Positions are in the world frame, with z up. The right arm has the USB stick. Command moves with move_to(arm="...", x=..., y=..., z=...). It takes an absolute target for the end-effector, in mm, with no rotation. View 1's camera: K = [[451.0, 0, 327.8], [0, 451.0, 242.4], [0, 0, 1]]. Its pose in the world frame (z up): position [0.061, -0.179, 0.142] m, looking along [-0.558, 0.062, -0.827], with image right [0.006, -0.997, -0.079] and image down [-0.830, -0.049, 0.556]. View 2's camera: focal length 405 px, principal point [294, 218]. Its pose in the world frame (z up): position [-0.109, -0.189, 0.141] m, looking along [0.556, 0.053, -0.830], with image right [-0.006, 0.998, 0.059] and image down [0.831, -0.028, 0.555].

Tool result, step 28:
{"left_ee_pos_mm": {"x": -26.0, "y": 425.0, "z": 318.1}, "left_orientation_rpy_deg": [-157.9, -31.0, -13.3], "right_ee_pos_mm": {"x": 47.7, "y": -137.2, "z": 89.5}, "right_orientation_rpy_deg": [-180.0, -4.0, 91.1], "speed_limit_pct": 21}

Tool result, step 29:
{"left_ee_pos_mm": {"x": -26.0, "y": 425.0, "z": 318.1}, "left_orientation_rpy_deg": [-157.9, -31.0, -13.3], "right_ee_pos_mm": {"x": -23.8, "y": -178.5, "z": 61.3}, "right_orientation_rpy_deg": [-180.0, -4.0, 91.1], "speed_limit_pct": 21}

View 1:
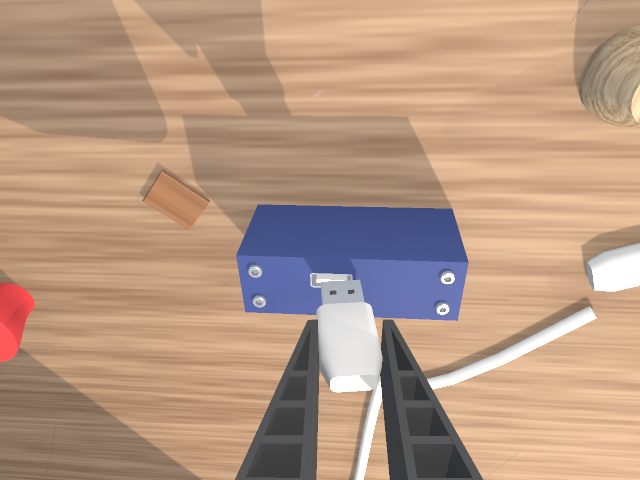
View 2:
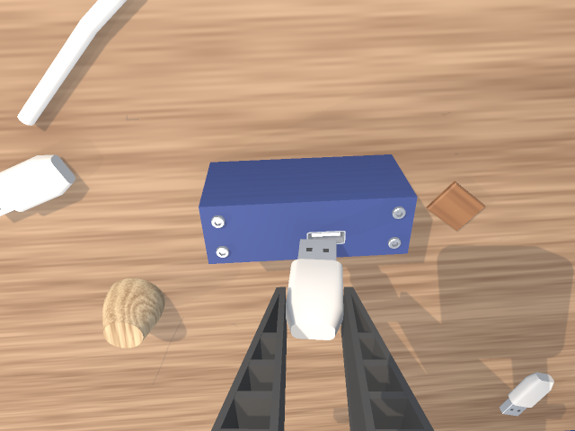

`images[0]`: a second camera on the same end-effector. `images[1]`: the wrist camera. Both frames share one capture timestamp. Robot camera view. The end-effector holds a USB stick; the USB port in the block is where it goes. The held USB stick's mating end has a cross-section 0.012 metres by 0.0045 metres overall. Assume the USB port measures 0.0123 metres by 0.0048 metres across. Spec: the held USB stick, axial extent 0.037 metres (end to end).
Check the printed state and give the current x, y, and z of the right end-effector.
{"x": -23.8, "y": -178.5, "z": 61.3}
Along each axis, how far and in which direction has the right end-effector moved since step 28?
{"x": -71.5, "y": -41.3, "z": -28.2}
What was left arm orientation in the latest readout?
[-157.9, -31.0, -13.3]
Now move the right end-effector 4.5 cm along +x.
move_to(arm="right", x=21.2, y=-178.5, z=61.3)
